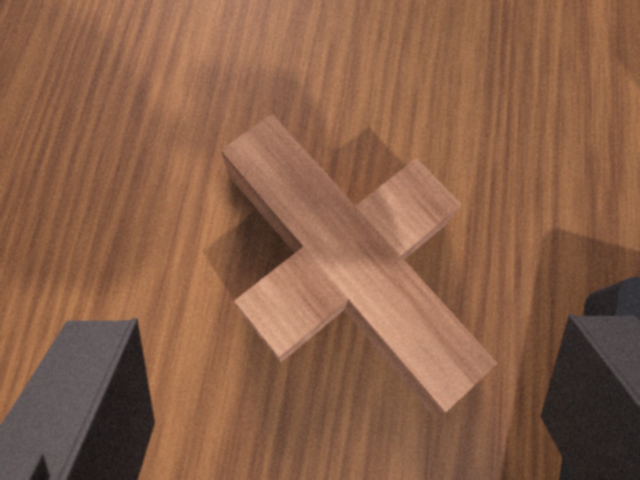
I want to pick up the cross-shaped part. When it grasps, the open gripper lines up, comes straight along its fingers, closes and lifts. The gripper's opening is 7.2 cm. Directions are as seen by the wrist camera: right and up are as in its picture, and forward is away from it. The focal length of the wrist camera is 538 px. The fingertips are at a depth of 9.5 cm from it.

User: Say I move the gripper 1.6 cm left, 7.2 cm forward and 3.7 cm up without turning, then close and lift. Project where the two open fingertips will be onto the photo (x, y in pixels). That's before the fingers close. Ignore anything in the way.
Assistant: (168, 194) and (401, 194)

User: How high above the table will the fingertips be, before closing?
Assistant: 0.9 cm

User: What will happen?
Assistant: A finger hits the cross-shaped part on the way in.
